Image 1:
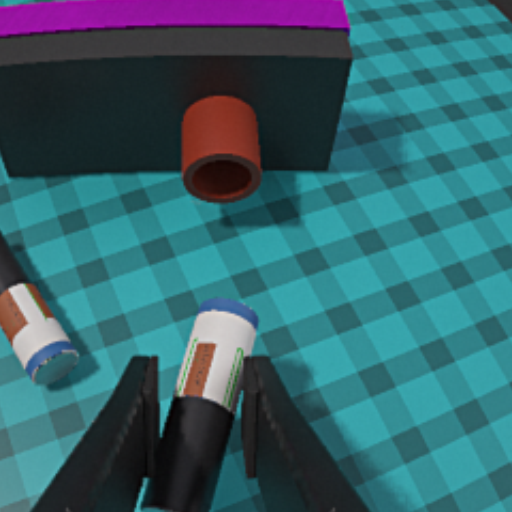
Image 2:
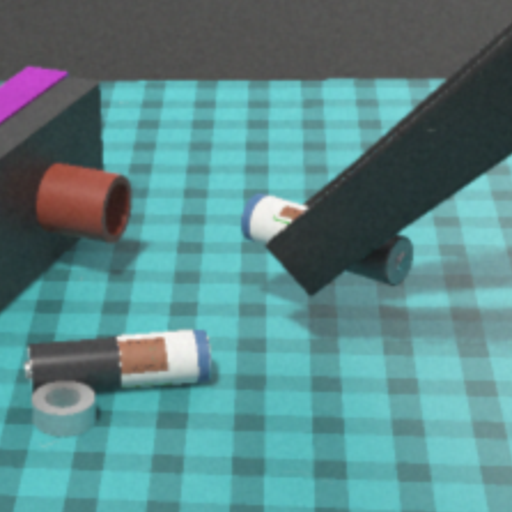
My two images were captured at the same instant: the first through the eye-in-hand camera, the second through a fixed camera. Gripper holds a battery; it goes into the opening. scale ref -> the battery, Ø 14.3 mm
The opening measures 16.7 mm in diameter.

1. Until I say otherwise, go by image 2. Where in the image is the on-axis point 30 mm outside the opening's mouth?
(206, 225)
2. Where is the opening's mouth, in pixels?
(117, 209)
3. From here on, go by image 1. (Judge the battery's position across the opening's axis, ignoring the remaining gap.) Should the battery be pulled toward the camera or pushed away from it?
pushed
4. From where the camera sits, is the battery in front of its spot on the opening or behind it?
in front
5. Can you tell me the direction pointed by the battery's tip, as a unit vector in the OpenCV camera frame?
[0.25, -0.87, 0.42]
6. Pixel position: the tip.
(229, 313)
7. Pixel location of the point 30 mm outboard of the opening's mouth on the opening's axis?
(225, 270)
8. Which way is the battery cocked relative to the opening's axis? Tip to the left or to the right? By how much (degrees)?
right, 15°
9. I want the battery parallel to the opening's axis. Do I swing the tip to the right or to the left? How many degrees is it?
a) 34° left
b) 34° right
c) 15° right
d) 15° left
d
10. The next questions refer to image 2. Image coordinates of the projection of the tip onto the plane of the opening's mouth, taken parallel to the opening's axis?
(116, 192)
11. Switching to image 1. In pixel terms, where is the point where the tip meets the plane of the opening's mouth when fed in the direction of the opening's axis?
(223, 166)
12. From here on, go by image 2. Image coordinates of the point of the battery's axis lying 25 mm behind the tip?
(324, 238)
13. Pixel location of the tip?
(254, 216)
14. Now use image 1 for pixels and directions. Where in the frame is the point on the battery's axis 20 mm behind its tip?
(208, 389)
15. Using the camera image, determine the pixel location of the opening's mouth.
(222, 179)
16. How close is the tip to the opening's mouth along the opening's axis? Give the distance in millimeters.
45.5 mm
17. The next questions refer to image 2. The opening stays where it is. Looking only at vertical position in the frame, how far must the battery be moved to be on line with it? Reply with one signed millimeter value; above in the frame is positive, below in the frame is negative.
-5.0 mm
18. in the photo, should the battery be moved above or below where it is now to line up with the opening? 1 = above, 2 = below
2
